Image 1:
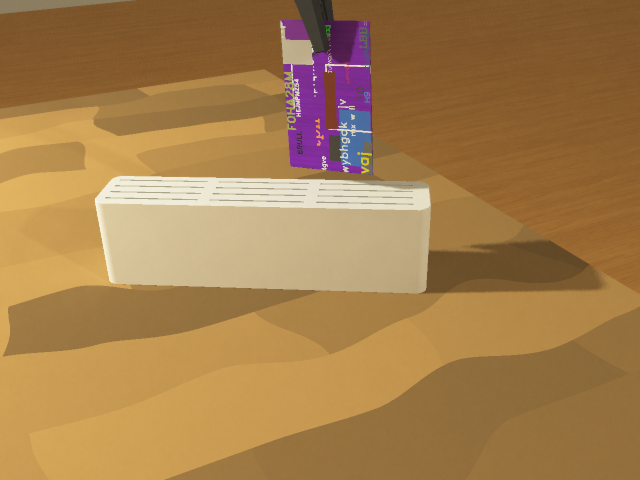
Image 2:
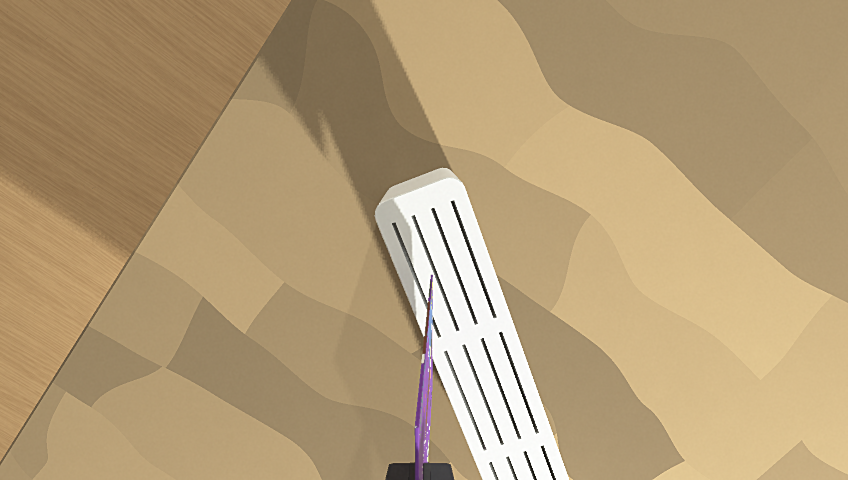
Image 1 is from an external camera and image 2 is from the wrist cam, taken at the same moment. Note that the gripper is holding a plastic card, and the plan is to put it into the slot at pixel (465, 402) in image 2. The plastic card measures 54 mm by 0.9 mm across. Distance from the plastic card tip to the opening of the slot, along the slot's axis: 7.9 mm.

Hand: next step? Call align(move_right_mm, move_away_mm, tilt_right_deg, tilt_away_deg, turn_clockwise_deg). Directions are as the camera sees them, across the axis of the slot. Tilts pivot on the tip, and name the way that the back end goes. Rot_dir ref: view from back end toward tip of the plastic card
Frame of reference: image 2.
align(11.3, 38.9, 4, -3, -21)
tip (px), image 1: [330, 170]
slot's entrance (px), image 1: [263, 182]
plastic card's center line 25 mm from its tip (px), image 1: [328, 129]
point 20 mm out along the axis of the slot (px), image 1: [261, 151]
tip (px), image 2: [431, 334]
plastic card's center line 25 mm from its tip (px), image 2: [429, 369]
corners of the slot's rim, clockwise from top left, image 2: [444, 352], [447, 351], [486, 448], [483, 449]
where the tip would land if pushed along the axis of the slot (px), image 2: [431, 326]
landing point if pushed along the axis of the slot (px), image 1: [330, 182]
